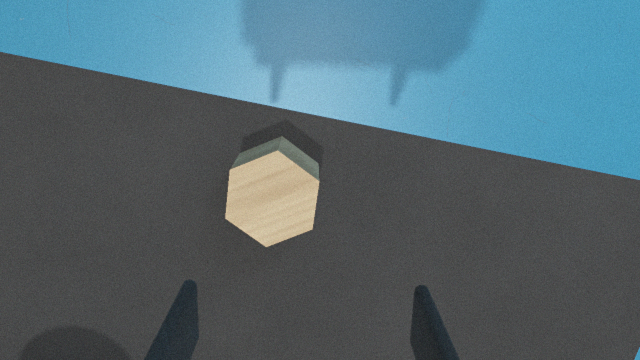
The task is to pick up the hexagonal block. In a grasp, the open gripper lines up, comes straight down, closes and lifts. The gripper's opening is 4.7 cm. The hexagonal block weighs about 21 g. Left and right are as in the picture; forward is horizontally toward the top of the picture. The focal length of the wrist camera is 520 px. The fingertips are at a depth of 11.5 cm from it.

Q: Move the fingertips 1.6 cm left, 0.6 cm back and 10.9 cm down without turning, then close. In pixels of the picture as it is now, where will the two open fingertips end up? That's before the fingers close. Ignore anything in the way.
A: [217, 190] and [327, 192]

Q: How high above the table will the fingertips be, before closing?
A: 2.2 cm

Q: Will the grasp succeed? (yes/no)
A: yes

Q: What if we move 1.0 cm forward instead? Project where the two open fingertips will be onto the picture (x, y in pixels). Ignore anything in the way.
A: [195, 267] and [413, 272]

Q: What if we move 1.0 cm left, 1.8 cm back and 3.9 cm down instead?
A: [196, 295] and [351, 299]

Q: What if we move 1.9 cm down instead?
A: [213, 272] and [397, 276]

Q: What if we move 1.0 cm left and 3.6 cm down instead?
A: [190, 244] and [354, 248]

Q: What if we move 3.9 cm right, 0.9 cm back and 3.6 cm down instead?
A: [362, 273] and [521, 276]

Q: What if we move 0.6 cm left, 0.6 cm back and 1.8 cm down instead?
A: [191, 294] and [373, 298]
